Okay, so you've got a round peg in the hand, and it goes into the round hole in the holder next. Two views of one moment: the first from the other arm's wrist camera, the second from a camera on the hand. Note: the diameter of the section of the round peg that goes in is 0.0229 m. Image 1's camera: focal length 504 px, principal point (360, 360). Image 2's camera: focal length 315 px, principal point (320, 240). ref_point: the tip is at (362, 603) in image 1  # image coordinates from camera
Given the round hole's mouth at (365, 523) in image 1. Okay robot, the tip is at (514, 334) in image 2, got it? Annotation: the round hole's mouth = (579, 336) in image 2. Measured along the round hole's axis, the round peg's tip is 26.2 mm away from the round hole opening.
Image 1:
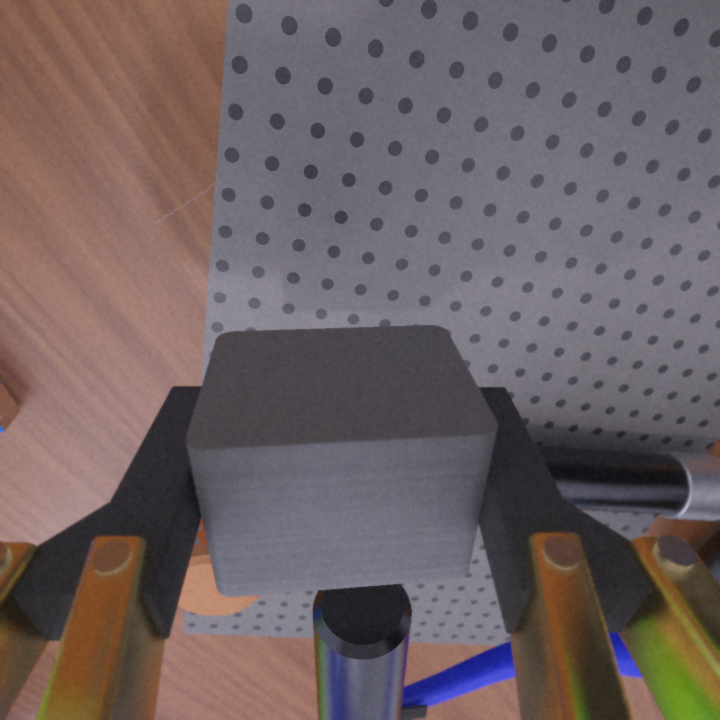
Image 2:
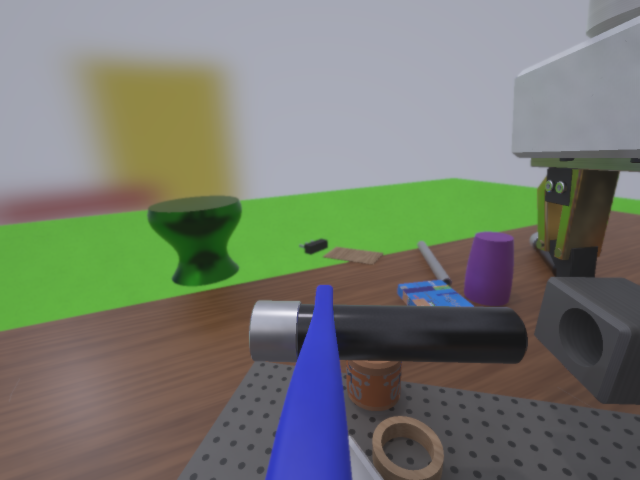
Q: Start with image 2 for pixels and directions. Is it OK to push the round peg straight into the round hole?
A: Yes. It's lined up and straight, so slide it straight in.
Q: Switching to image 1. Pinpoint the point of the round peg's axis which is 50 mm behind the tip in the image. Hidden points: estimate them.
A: (359, 713)
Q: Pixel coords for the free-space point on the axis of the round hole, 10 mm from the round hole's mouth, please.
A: (364, 556)
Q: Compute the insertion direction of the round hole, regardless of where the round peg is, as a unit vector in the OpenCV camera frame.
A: [0.02, -0.86, -0.51]
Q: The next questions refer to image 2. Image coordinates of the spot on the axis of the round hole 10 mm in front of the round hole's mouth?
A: (554, 336)
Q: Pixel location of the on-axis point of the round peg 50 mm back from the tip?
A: (394, 332)
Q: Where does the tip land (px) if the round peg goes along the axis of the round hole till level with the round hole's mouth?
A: (578, 336)
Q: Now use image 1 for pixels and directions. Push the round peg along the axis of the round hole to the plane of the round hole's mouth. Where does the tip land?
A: (364, 523)
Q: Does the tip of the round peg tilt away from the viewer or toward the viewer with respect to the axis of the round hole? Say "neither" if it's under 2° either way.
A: neither
